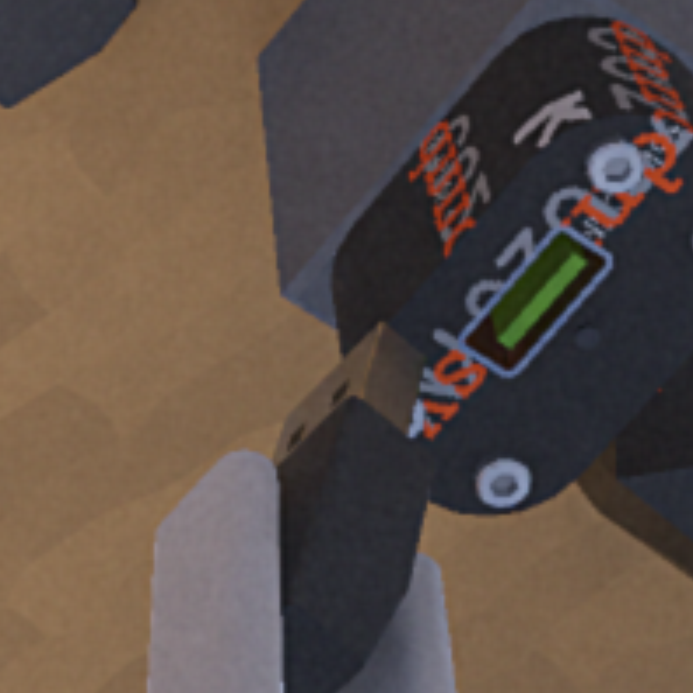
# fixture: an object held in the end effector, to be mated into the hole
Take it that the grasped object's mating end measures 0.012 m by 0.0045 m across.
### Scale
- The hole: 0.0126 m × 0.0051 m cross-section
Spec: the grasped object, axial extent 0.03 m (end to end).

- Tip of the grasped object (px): (356, 386)
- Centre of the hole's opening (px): (535, 301)
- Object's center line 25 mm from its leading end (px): (286, 627)
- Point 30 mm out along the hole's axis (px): (616, 570)
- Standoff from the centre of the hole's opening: 8 mm
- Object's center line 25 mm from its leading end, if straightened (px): (392, 633)
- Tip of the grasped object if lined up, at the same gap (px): (554, 366)

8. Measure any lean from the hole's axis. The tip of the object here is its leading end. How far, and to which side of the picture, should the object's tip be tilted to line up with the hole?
15° to the left

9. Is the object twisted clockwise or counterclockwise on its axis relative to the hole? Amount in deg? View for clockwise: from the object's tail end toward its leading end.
0°

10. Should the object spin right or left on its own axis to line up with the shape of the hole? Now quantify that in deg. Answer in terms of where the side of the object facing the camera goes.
0°
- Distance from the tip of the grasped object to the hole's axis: 15 mm
